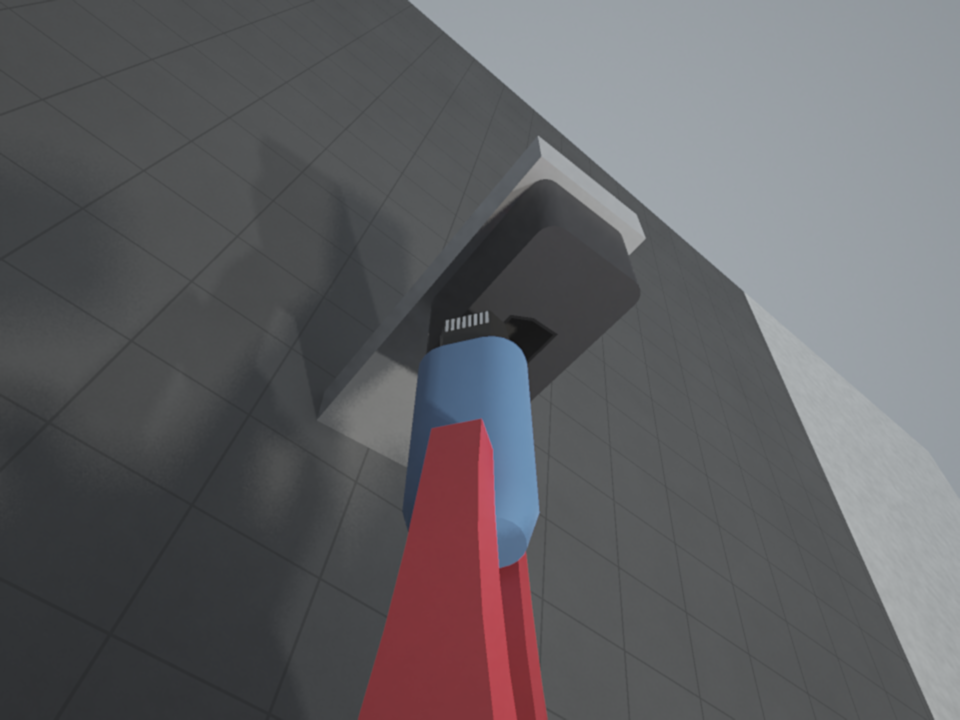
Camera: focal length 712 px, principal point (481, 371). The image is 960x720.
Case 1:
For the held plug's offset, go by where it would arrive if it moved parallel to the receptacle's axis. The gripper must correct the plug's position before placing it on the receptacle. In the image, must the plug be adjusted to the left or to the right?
To the right

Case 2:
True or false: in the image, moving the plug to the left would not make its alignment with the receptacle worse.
False

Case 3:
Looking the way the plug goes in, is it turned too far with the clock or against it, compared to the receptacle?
With it

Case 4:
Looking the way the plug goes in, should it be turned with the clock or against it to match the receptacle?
Against it

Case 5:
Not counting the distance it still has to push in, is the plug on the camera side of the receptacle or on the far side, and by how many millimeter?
On the camera side, 7.4 mm.

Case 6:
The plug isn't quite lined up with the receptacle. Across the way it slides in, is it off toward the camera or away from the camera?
toward

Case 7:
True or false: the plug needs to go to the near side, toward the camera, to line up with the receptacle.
False
